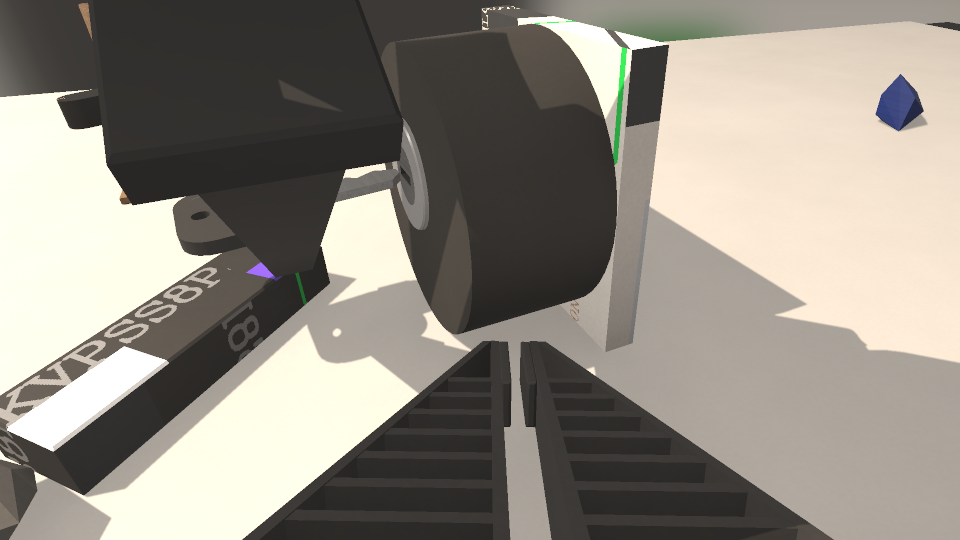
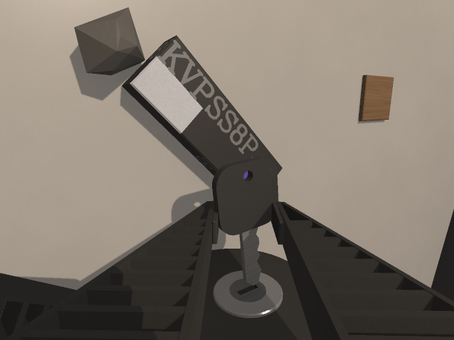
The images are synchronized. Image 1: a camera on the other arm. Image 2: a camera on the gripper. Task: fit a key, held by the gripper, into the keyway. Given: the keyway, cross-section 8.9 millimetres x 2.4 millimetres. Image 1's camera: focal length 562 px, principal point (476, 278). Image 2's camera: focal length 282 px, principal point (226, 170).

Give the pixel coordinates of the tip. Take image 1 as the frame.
(398, 174)

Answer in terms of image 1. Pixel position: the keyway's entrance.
(405, 175)

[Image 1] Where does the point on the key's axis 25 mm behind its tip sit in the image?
(298, 198)

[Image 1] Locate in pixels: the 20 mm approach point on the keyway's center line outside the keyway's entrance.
(323, 192)

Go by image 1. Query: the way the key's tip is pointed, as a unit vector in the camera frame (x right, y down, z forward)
[0.88, -0.29, 0.36]

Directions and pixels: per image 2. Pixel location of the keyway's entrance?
(247, 289)

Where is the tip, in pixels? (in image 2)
(254, 282)

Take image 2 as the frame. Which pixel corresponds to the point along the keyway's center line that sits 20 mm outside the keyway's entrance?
(247, 243)

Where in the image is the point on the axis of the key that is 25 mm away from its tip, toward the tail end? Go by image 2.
(249, 227)

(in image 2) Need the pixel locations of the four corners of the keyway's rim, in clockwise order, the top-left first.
(236, 291), (254, 284), (258, 287), (240, 295)

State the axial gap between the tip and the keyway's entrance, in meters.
0.001

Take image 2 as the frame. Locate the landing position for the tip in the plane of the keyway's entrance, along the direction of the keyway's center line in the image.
(254, 284)

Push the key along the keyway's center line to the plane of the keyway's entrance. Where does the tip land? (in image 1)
(401, 173)

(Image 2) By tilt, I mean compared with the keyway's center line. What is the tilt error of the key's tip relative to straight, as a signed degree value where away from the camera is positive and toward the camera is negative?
+3.3°

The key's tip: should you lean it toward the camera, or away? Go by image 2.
toward

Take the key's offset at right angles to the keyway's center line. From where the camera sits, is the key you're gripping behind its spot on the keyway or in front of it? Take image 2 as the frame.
Behind

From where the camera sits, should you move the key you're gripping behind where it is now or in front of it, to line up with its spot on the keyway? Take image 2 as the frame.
In front

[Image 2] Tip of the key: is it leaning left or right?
Right.

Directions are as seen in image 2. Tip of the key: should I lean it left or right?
Left.

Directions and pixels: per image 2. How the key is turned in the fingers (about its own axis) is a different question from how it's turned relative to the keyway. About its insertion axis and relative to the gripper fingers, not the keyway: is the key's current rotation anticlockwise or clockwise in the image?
anticlockwise
